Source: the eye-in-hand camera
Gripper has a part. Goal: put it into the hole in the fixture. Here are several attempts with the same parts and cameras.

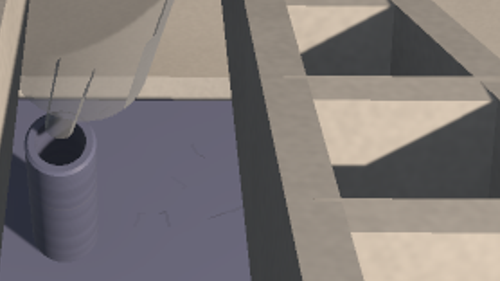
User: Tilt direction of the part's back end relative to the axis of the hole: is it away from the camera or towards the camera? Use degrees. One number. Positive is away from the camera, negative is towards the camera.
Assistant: -3

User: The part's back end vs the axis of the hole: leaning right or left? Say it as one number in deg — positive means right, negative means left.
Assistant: 9

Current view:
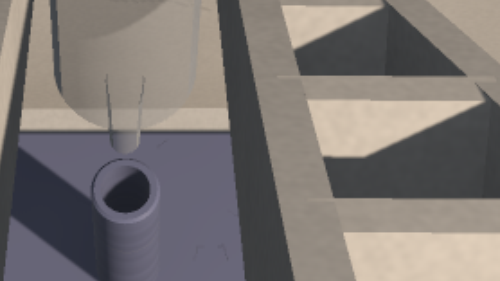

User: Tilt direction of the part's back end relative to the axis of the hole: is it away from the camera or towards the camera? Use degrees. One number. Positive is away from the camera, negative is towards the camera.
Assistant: 2

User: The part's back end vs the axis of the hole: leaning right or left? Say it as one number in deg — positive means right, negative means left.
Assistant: 1

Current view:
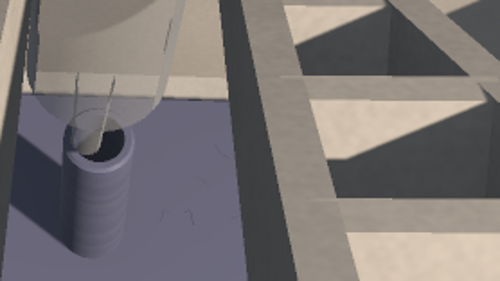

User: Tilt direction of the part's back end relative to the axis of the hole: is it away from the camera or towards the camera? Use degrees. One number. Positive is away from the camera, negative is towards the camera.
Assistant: 1

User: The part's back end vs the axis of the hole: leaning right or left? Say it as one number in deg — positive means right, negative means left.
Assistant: 2

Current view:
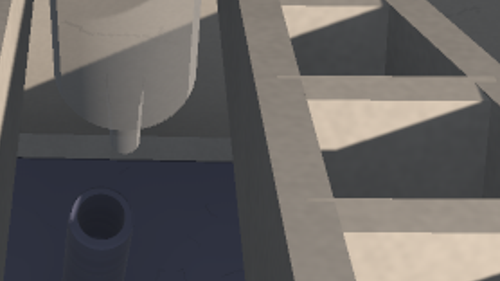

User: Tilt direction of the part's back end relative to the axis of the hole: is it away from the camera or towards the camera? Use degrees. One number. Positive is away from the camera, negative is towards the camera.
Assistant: 1

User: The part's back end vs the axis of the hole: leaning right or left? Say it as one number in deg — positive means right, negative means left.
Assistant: -4

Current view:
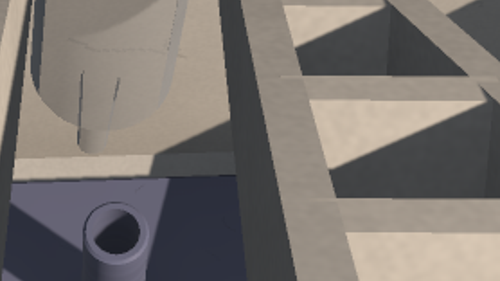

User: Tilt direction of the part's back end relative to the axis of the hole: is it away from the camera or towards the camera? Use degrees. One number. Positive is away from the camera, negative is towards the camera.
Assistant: 0

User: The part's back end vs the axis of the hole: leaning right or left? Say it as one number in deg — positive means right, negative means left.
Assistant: 3

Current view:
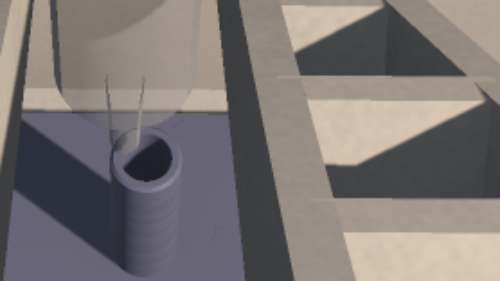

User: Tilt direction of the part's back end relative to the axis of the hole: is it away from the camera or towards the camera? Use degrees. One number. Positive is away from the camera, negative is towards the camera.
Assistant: 0

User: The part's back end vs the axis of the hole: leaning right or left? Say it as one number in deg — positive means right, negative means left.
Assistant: 0

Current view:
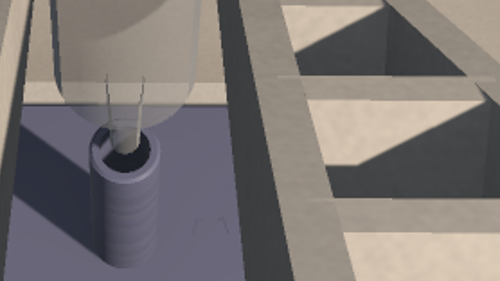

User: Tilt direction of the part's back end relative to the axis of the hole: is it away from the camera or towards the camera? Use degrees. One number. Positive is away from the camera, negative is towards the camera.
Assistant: 0

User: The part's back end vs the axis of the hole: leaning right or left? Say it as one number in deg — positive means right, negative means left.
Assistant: 0
